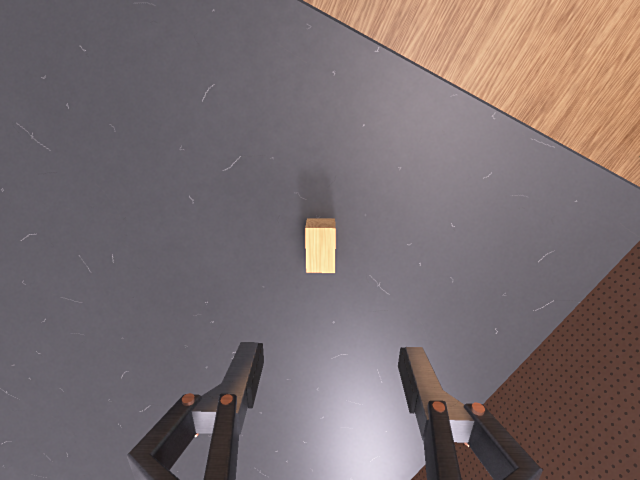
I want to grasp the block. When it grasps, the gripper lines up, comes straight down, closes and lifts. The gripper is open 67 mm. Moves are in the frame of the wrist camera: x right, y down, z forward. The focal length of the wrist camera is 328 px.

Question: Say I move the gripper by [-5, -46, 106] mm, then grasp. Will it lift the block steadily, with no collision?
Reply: No.
